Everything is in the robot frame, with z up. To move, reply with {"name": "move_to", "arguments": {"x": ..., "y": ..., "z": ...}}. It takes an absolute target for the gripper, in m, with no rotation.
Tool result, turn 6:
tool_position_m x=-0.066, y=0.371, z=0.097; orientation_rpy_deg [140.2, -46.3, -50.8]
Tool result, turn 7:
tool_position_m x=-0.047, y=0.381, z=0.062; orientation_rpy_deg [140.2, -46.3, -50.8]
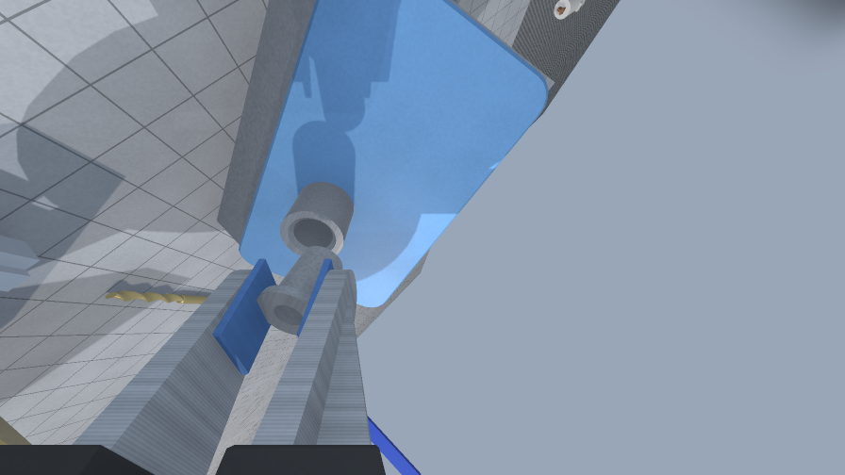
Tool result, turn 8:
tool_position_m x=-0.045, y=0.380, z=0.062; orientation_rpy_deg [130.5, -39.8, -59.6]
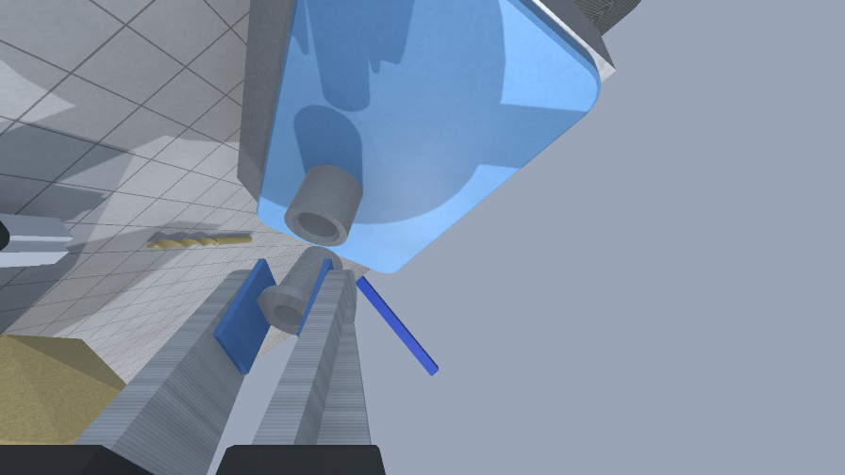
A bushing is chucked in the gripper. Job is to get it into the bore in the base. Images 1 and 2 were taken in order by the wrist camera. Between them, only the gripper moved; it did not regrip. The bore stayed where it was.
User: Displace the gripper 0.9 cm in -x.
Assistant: {"name": "move_to", "arguments": {"x": -0.054, "y": 0.380, "z": 0.062}}
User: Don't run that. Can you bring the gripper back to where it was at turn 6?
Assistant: {"name": "move_to", "arguments": {"x": -0.066, "y": 0.371, "z": 0.097}}
